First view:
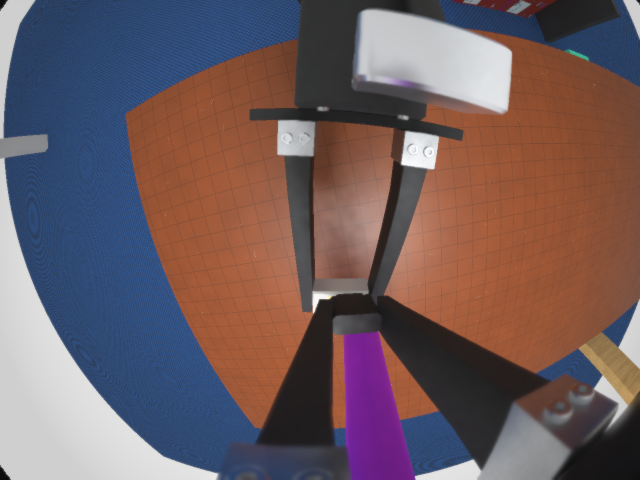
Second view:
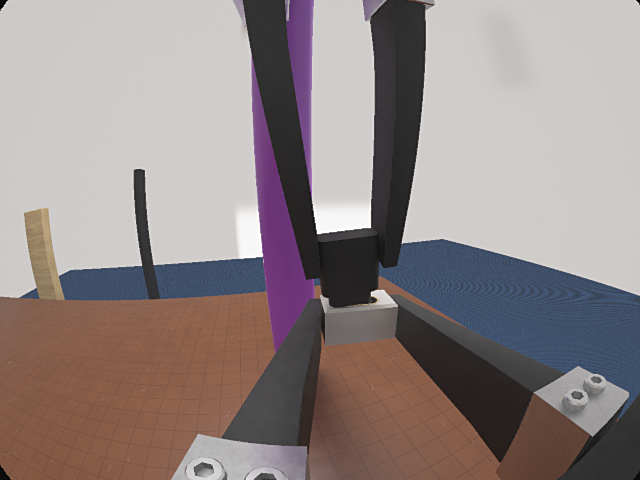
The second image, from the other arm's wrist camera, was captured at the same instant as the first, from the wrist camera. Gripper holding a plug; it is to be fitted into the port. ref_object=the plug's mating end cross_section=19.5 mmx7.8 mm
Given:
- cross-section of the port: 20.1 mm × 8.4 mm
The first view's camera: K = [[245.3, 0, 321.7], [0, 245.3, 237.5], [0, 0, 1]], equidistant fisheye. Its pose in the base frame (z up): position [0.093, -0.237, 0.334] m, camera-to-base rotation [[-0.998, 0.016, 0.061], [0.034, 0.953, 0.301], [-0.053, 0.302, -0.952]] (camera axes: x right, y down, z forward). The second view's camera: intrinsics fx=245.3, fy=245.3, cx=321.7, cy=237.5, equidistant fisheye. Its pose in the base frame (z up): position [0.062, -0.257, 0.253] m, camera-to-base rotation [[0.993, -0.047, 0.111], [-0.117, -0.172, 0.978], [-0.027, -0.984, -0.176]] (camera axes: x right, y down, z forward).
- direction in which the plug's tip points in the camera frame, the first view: [-0.02, -0.15, 0.99]
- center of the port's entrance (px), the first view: x=342, y=303
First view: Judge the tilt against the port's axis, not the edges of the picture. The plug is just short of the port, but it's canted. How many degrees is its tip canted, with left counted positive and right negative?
+6°
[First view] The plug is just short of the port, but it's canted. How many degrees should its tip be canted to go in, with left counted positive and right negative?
-6°
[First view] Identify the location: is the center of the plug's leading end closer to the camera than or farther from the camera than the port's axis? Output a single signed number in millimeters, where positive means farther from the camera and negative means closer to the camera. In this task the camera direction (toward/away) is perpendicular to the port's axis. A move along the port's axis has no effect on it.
-4.2
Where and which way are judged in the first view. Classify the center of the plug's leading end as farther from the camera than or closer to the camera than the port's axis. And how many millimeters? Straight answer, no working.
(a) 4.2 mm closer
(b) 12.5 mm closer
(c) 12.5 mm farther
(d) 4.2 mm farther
a
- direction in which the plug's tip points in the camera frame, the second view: [0.09, 0.94, 0.33]
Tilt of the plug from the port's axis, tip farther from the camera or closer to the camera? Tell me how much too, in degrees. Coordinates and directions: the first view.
farther, 8°
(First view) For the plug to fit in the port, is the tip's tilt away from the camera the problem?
Yes
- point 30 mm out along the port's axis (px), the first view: x=341, y=333
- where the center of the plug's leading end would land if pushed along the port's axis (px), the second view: x=349, y=305
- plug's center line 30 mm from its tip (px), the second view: x=346, y=239
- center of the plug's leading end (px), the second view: x=349, y=301
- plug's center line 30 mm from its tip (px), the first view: x=356, y=322
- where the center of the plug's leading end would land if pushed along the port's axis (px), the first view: x=349, y=297
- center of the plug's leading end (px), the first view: x=349, y=299
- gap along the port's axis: 2.3 mm
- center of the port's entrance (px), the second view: x=357, y=300
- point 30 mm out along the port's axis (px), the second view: x=358, y=239
